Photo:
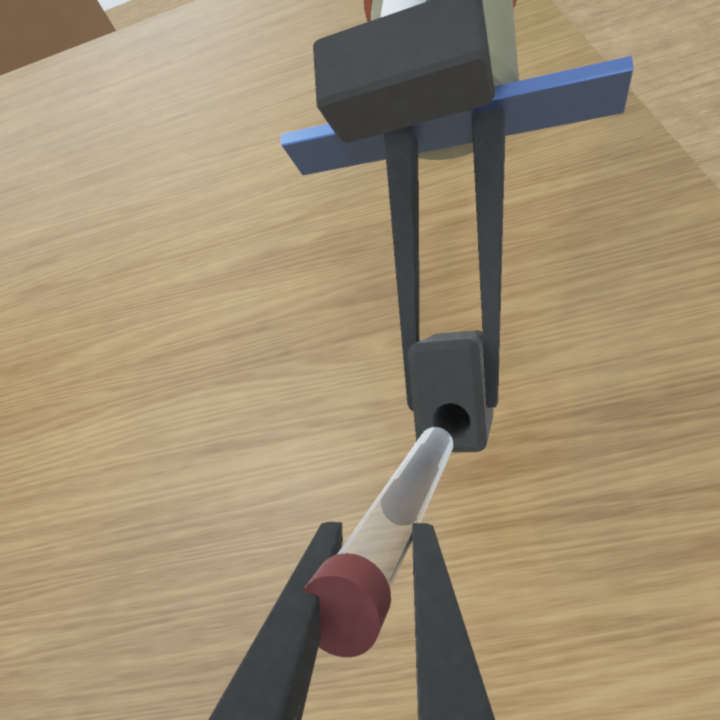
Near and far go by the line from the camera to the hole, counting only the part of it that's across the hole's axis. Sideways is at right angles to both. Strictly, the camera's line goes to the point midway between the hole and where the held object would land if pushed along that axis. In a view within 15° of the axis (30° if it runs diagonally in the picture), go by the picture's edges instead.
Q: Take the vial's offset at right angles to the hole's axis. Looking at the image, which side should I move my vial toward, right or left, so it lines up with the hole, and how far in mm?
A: Right, 1 mm
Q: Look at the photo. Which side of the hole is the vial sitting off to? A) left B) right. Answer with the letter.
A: A
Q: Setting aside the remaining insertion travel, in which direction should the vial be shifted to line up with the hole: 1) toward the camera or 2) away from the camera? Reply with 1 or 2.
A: 1
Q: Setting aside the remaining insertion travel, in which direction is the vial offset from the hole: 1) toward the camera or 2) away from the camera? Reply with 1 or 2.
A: 2
